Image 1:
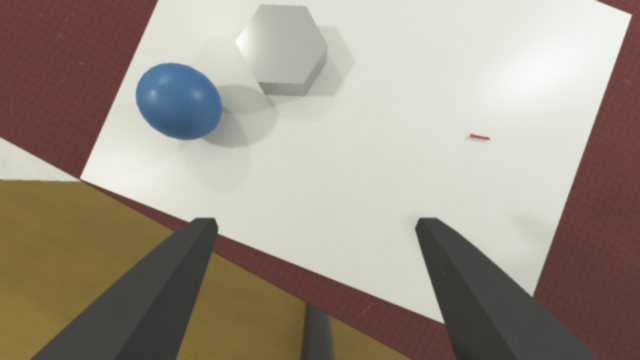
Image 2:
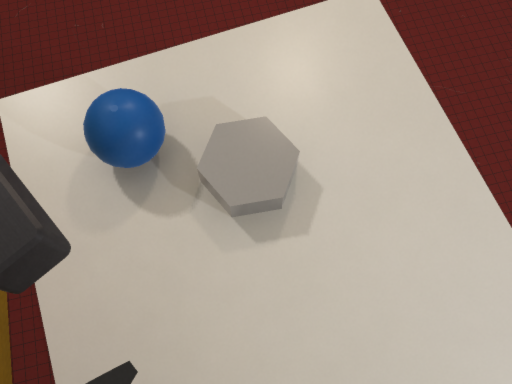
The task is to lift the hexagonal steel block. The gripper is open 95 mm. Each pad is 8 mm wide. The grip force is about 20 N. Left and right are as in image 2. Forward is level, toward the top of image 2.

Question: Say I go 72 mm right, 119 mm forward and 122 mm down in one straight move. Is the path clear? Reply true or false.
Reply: false
